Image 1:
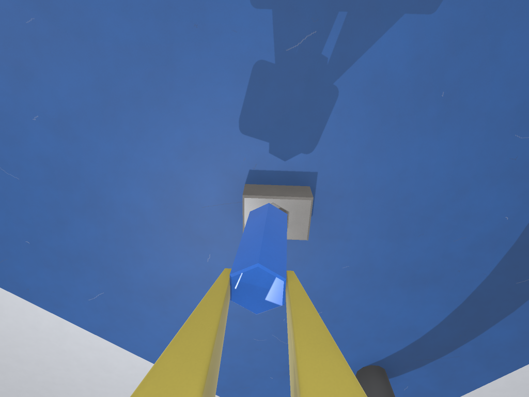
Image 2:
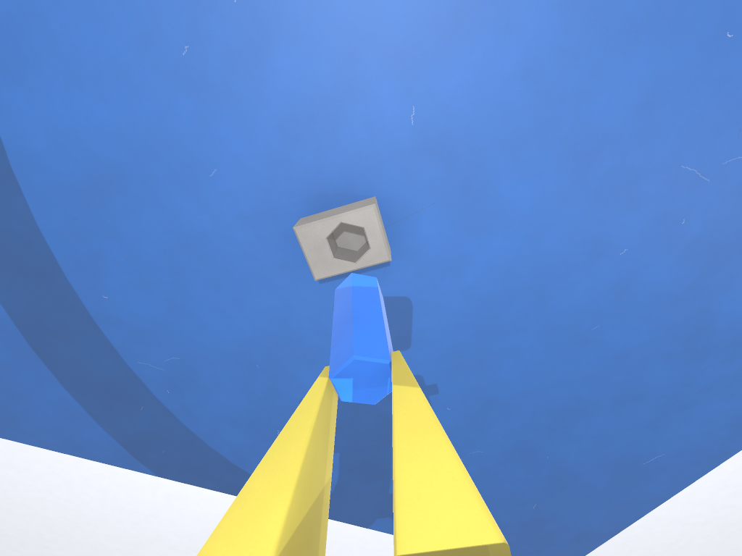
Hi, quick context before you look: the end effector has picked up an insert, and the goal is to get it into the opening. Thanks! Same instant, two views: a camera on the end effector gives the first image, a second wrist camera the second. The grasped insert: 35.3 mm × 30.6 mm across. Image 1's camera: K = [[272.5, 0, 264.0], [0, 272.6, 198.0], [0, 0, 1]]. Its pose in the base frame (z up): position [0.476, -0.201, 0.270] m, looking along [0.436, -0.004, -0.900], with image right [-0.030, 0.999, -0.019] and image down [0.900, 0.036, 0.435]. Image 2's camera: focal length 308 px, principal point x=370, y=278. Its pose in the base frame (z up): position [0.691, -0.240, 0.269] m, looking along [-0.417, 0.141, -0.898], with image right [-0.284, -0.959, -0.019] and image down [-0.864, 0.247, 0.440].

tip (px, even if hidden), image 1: x=268, y=221

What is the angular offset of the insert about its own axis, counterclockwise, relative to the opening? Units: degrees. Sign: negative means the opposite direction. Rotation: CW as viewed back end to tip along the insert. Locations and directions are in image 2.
0

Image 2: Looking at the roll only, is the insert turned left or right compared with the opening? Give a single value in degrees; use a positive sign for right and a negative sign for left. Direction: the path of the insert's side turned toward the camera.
0

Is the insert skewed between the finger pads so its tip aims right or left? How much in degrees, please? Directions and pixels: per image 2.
4° left
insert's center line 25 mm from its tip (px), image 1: x=265, y=237
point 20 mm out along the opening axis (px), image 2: x=346, y=252

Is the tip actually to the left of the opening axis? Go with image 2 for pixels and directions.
no
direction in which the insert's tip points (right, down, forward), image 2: [-0.06, -0.48, 0.88]
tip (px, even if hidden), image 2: x=359, y=292
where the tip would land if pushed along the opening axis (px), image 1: x=268, y=198
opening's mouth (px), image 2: x=348, y=243
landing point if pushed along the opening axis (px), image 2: x=362, y=267
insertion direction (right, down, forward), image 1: [0.02, -0.44, 0.90]

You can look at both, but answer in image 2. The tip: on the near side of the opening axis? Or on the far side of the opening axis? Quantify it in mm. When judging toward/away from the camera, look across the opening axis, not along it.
18.9 mm to the far side

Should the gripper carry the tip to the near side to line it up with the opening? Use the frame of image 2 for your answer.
yes
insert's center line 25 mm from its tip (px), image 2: x=360, y=312
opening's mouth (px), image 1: x=272, y=219
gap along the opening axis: 44.5 mm

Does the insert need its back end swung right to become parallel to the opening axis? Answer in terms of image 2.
no

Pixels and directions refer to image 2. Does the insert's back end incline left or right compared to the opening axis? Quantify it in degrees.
5° right

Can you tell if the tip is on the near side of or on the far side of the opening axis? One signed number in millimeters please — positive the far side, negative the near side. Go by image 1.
-23.6

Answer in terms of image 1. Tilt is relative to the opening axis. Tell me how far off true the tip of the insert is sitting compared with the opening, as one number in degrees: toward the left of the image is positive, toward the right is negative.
-4°
